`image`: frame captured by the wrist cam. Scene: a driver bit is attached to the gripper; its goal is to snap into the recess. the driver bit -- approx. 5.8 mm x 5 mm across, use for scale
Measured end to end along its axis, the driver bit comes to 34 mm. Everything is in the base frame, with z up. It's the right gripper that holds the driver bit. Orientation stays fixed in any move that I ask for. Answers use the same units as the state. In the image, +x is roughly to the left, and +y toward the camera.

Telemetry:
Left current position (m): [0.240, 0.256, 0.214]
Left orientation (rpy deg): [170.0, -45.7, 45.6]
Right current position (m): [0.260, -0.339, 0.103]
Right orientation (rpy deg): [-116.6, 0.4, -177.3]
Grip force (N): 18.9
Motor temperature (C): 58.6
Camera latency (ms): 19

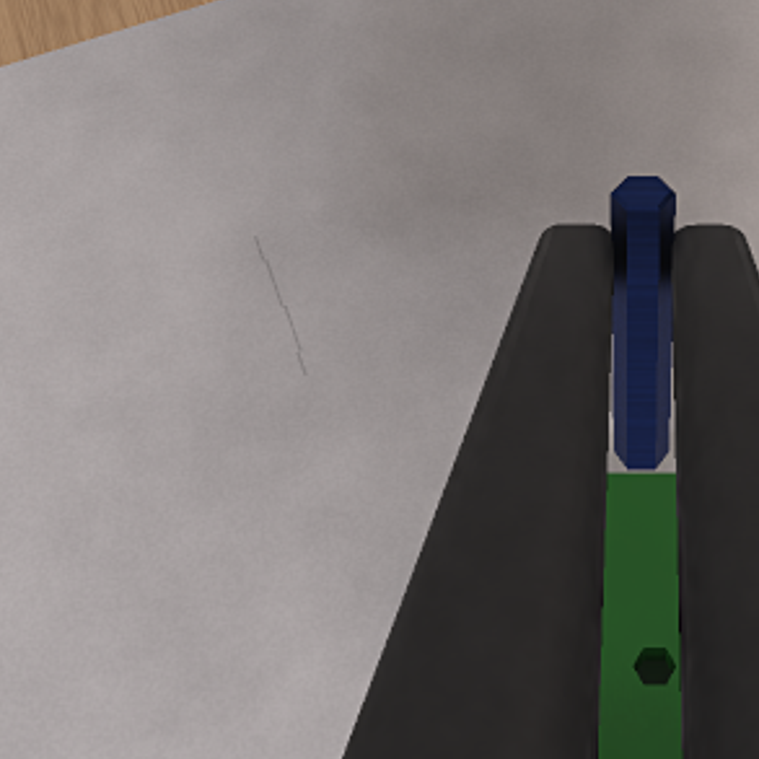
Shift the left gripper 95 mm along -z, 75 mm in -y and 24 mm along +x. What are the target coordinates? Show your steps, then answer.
Now at [0.240, 0.256, 0.214]
Move by [0.024, -0.075, -0.095]
x: 0.240 + 0.024 = 0.264
y: 0.256 - 0.075 = 0.181
z: 0.214 - 0.095 = 0.119
Answer: [0.264, 0.181, 0.119]

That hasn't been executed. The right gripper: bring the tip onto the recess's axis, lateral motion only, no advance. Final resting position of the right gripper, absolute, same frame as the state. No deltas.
[0.258, -0.337, 0.103]
